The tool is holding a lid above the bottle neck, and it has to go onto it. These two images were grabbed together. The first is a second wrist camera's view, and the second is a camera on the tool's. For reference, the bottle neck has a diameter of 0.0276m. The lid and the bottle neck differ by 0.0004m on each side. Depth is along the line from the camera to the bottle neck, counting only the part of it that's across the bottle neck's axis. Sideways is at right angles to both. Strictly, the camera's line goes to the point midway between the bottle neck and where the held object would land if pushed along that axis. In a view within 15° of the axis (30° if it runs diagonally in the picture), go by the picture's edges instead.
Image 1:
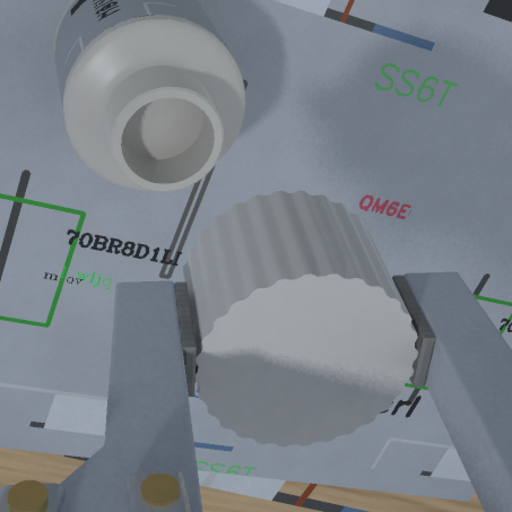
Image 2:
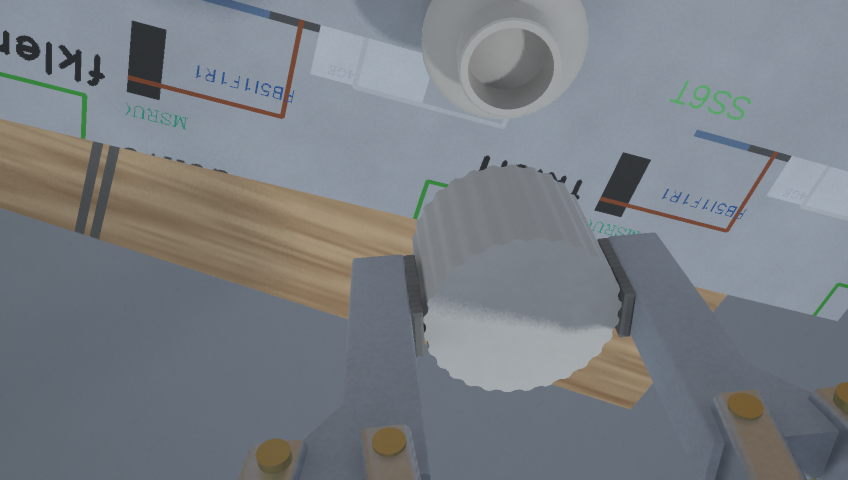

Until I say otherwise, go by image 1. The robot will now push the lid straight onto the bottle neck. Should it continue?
No. Swing the lid's back end 5° to the right, pivoting on its leading end. Move the lid 10 mm to the left and 3 mm away from the viewer. Then push it straight on.
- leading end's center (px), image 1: (279, 276)
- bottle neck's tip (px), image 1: (168, 142)
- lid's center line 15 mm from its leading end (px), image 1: (295, 330)
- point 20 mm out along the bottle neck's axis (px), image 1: (182, 181)
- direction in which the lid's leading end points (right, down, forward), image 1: [-0.09, -0.56, 0.82]
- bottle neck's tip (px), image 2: (510, 70)
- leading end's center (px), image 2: (498, 241)
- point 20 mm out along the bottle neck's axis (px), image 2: (518, 102)
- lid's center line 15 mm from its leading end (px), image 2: (512, 288)
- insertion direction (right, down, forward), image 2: [0.00, -0.57, 0.82]
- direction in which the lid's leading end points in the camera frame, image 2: [-0.09, -0.56, 0.82]
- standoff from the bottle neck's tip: 68 mm
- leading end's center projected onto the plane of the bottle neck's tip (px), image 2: (478, 94)
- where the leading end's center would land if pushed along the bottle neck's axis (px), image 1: (203, 114)
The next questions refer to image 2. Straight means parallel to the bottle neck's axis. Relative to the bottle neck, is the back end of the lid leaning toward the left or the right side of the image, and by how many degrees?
Toward the right side, 5 degrees
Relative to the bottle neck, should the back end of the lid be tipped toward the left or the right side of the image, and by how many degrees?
Toward the left side, 5 degrees
